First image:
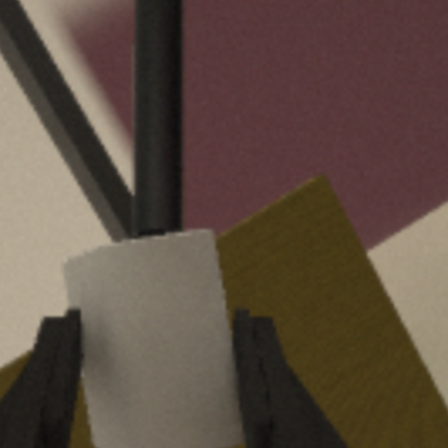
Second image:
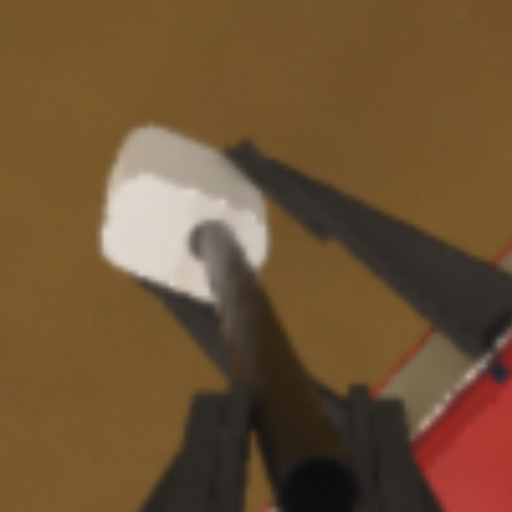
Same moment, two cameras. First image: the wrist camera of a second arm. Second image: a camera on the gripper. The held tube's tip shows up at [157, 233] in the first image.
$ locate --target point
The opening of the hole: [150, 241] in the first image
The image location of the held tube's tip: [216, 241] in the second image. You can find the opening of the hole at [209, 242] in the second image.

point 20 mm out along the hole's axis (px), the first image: [128, 114]
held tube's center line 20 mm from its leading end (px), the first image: [158, 108]
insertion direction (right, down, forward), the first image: [0.17, 0.98, 0.05]
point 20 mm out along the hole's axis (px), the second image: [212, 283]
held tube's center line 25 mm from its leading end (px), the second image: [226, 265]
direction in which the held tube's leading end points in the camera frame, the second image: [-0.13, -0.30, 0.94]
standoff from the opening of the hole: 0.9 mm
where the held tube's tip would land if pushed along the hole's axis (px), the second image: [216, 239]
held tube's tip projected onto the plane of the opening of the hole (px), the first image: [159, 239]
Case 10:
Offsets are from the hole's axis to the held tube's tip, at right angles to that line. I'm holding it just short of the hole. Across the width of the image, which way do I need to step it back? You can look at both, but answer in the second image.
To the left.
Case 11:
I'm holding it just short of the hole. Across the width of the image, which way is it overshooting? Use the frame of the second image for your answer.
To the right.
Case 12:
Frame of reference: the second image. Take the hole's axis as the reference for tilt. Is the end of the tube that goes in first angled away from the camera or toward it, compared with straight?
away
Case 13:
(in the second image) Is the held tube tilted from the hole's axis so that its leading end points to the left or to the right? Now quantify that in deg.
left, 3 deg
